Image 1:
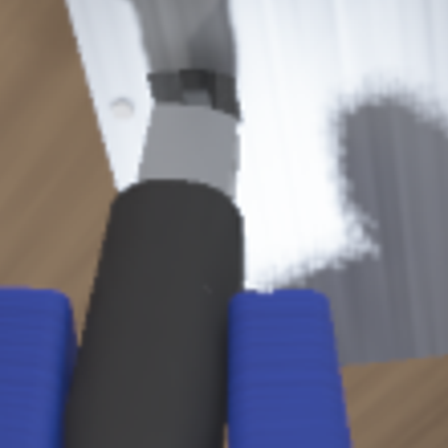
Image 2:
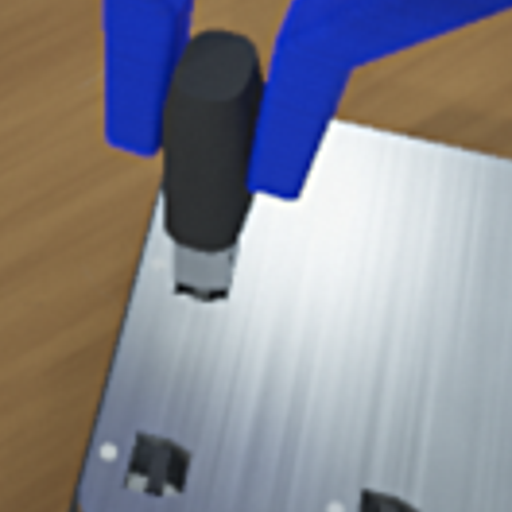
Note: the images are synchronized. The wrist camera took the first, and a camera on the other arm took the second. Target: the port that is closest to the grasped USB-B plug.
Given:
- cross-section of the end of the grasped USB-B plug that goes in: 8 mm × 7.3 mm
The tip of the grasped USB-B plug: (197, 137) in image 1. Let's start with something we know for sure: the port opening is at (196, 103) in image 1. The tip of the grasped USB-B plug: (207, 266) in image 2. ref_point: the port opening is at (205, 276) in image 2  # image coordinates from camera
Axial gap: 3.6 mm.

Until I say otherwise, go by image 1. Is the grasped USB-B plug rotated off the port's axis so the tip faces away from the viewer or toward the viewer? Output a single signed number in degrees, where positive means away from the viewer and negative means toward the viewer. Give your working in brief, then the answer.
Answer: If it were straight, the grasped USB-B plug would be seen about 45° from end-on
It's seen about 44° from end-on
Its rear end leans 45 - 44 = 1° toward the viewer, so its tip points away from the viewer
=> 1
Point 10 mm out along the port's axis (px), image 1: (193, 185)
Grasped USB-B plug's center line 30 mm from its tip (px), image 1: (149, 415)
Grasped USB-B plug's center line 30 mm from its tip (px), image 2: (213, 119)
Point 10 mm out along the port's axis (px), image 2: (212, 235)
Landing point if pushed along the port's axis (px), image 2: (204, 281)
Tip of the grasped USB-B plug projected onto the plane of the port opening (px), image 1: (198, 109)
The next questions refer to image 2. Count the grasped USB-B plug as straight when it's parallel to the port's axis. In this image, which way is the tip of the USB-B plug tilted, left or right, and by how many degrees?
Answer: Right, 5 degrees
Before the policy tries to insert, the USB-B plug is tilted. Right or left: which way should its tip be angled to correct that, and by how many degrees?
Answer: Left, 5 degrees
